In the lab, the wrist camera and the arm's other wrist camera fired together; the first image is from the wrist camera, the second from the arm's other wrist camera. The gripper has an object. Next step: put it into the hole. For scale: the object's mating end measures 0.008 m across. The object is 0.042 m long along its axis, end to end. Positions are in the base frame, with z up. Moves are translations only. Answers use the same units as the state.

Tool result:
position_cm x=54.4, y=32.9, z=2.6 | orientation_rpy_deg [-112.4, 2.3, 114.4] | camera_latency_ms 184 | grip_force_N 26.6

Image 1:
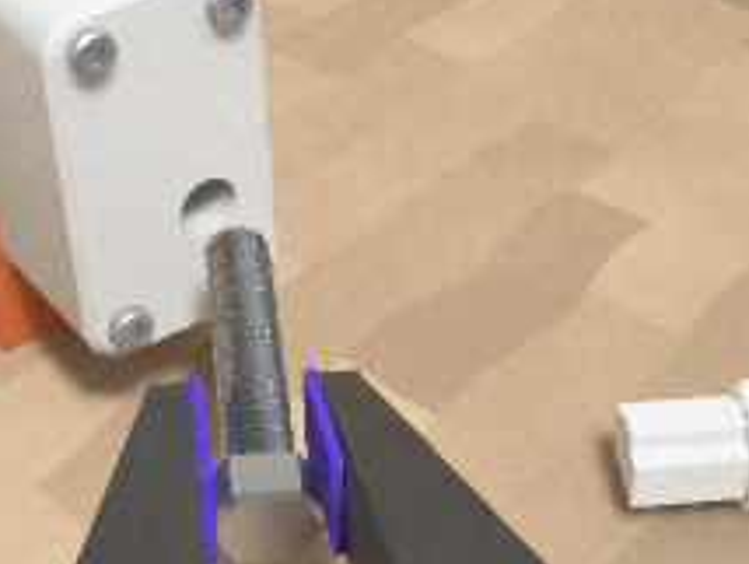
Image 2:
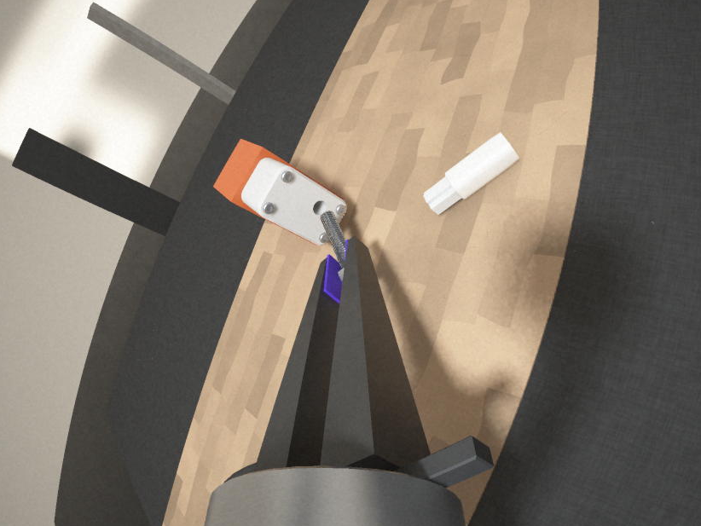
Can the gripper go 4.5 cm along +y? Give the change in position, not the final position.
x=0.0, y=4.5, z=0.0
